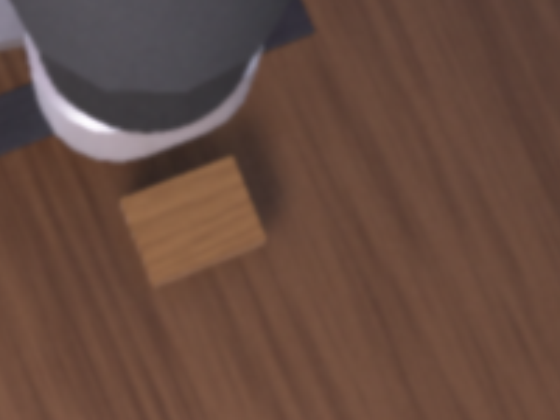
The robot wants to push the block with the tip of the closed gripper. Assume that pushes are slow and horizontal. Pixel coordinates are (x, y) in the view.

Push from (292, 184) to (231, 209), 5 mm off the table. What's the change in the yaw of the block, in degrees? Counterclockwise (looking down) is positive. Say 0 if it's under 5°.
0
